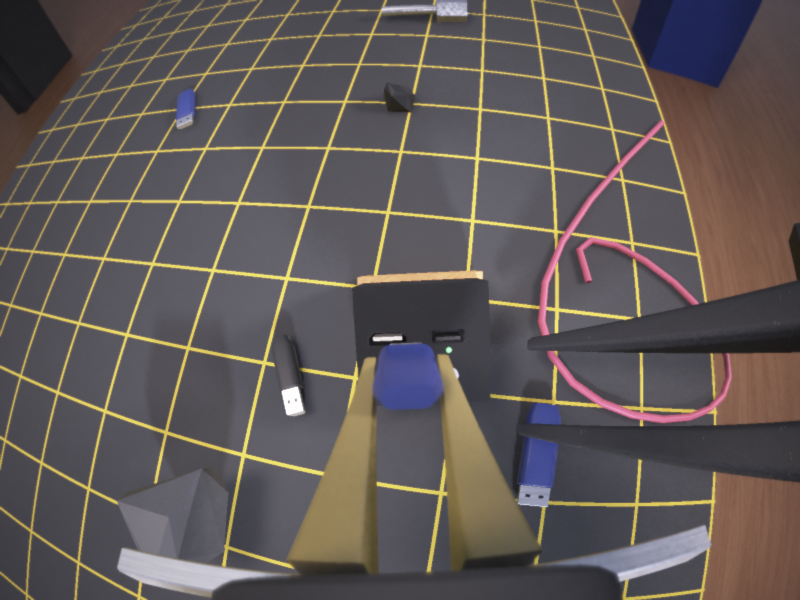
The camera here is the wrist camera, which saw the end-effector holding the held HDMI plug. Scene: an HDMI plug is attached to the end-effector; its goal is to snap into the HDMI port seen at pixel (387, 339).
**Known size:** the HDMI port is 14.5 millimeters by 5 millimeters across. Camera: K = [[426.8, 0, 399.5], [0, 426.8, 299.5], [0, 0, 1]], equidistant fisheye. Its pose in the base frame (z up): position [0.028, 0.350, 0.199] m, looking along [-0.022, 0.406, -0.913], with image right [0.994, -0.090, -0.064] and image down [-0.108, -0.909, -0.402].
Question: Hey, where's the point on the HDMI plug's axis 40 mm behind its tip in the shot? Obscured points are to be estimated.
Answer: [407, 387]

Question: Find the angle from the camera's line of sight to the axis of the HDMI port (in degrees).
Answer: 11°

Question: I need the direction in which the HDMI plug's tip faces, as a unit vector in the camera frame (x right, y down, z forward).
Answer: [0.01, -0.11, 0.99]

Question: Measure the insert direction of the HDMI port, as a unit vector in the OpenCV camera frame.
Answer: [0.05, -0.09, 1.00]

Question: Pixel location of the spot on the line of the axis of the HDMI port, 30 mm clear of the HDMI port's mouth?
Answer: [380, 355]

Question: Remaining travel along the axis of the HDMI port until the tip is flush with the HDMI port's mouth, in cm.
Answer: Can't tell exactly from nearly end-on: probably 0.90 to 2.60 cm. A side view would settle it.

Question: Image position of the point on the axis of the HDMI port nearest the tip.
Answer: [382, 351]

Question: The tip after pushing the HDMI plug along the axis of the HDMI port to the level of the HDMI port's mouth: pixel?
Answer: [408, 337]

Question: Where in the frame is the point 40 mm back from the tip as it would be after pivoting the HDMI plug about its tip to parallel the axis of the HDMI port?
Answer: [401, 383]

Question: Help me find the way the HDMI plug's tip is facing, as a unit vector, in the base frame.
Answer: [0.00, 0.51, -0.86]

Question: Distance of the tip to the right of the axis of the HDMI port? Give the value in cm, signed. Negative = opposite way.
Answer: 0.80

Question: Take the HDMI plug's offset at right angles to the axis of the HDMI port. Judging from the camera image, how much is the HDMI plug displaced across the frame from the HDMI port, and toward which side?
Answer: 8.0 mm toward the right

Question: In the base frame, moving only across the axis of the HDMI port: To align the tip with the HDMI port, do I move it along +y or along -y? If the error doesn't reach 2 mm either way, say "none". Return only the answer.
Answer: none

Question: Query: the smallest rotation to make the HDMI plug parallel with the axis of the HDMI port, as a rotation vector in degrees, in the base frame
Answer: [-2, -2, -1]

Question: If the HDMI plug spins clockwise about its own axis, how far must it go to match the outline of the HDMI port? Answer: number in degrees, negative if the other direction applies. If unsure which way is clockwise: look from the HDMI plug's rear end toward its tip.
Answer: -1

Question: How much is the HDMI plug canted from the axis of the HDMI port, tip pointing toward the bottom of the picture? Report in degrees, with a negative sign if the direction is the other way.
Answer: -1

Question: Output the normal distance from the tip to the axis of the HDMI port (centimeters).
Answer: 0.80 cm
